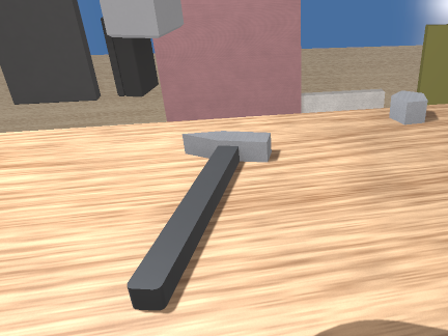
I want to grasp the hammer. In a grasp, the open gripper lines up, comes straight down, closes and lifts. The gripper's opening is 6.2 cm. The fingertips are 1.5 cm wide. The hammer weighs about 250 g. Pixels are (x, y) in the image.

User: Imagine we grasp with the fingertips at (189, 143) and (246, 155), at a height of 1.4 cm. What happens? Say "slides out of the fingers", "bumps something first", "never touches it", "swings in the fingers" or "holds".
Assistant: bumps something first
